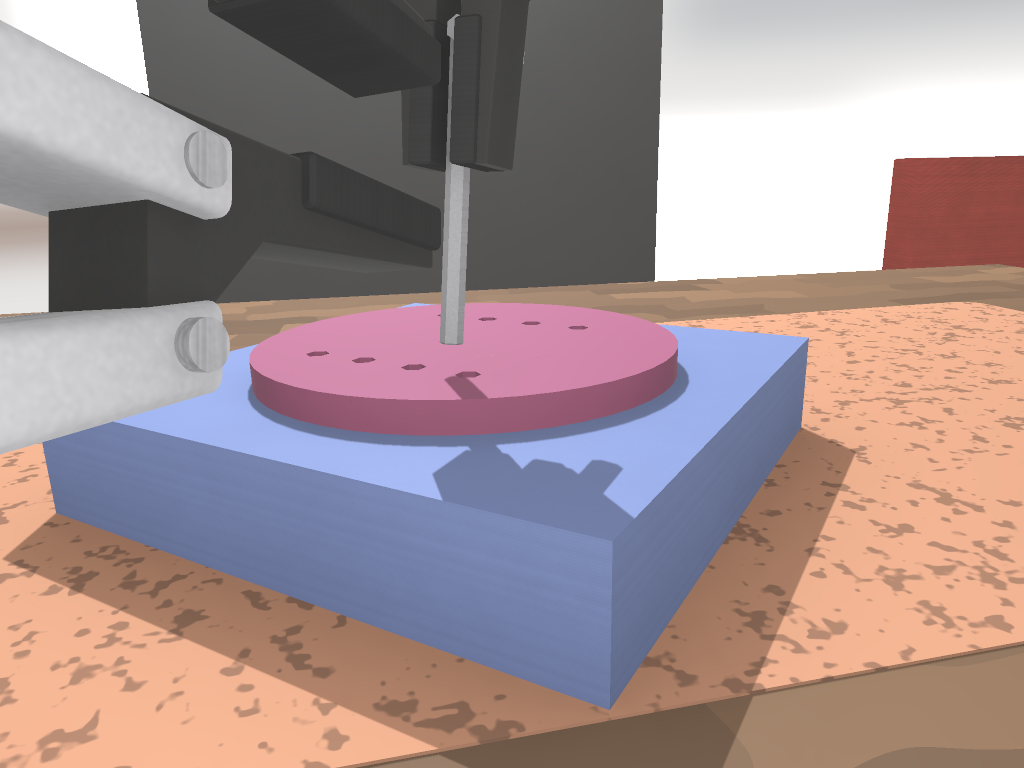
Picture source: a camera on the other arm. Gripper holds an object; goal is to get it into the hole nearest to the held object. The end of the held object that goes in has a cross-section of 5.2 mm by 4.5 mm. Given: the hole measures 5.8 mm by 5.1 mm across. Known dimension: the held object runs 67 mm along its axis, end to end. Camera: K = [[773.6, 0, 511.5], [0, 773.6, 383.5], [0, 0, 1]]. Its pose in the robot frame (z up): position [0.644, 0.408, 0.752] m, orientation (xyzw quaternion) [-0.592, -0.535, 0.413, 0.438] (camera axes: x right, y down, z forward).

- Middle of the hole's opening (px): (468,374)
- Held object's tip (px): (451,344)
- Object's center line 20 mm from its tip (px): (454,251)
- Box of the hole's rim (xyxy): [455, 371, 480, 377]
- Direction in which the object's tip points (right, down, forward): [-0.05, 0.99, 0.16]
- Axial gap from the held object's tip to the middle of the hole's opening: 6 mm
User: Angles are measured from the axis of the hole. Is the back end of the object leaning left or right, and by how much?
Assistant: Right, 5°
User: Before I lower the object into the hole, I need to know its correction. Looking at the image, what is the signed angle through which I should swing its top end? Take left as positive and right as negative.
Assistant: 5°
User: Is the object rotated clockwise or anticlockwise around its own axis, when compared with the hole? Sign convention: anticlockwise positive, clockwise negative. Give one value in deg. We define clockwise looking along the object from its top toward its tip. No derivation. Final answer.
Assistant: 2
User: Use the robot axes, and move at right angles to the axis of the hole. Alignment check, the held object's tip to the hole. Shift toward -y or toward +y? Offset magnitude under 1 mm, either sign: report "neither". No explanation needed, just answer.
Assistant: +y
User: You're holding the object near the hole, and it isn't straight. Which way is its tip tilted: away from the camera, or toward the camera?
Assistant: toward
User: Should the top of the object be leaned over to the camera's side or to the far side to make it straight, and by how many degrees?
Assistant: To the camera's side, 7 degrees.
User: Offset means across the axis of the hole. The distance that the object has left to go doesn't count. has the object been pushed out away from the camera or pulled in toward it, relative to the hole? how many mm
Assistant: pushed out away from the camera, 2 mm
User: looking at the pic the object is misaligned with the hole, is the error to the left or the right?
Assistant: to the left
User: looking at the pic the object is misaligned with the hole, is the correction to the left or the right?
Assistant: to the right
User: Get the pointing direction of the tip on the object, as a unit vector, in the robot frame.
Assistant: [0.11, -0.08, -0.99]
